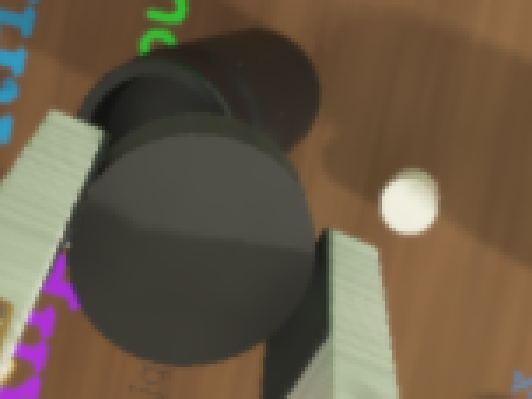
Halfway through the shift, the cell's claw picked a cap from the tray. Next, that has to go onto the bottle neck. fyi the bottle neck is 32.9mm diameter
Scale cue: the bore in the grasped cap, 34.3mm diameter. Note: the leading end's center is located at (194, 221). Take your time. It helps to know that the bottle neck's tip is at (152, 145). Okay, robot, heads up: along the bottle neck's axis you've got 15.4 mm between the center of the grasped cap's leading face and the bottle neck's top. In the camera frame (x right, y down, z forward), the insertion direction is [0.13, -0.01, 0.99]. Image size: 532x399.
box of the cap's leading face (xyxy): [77, 112, 306, 327]
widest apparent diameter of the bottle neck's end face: 166 px
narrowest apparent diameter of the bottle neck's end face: 158 px
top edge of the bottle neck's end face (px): (152, 62)
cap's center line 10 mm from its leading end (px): (194, 245)
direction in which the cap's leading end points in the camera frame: [-0.17, -0.14, 0.98]
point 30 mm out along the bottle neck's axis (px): (85, 179)
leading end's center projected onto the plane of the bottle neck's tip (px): (219, 200)
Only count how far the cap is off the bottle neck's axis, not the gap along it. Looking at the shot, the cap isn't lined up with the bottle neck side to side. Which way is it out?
Right
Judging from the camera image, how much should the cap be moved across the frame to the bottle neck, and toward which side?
13.1 mm toward the left
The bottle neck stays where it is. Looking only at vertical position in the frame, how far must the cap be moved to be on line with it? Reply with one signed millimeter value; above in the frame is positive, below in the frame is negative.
+10.0 mm
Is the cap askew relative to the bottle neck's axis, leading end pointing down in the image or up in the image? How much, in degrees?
up, 7°
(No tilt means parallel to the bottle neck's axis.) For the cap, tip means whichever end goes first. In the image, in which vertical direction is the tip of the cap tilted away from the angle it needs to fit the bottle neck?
Up
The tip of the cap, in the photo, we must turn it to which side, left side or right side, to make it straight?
right
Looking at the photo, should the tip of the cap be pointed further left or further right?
It should be pointed further right.
